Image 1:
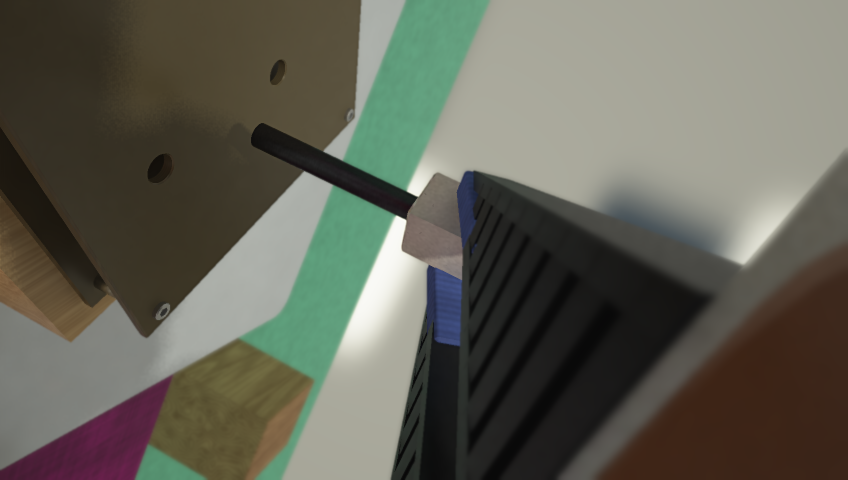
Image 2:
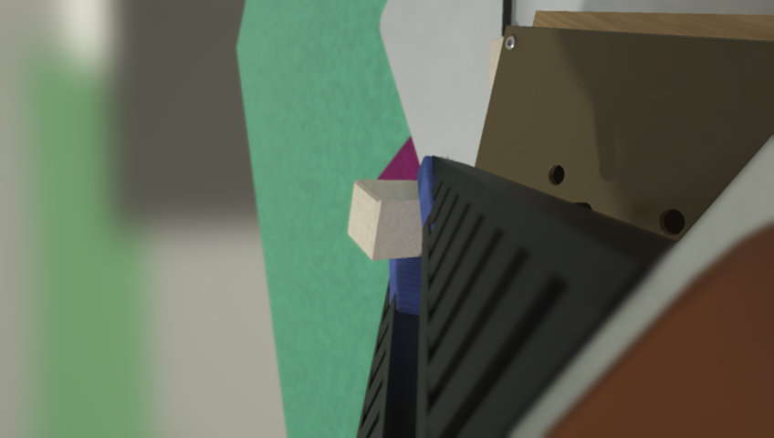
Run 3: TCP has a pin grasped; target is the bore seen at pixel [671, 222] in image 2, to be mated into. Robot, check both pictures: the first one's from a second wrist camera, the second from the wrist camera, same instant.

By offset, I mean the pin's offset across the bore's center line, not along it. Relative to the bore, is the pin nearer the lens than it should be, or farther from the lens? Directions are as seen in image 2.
Farther

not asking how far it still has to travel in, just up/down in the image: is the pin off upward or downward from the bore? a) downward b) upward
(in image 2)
b
